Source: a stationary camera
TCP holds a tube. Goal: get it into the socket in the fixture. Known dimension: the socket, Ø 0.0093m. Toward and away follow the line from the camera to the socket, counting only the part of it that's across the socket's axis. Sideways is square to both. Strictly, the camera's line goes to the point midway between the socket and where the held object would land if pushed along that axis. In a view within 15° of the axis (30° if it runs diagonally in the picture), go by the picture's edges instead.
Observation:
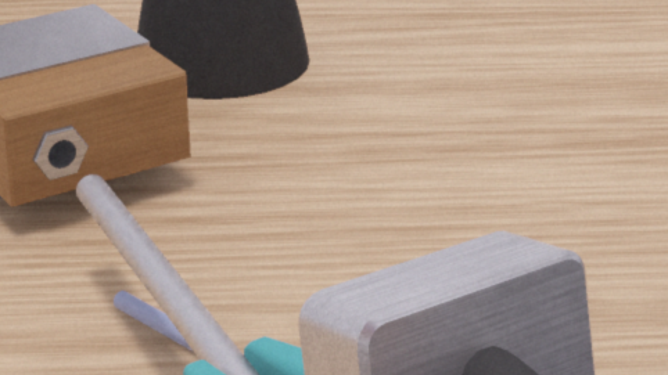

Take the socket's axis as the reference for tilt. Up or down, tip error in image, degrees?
Up 5.4°
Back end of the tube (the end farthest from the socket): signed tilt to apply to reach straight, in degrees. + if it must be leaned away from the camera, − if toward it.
4.9°
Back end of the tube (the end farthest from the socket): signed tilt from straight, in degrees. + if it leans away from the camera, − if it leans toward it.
-4.9°
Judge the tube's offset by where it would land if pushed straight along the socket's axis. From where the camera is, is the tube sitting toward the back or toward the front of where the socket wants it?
front
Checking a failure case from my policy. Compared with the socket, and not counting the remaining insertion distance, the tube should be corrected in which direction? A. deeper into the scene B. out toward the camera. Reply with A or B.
A
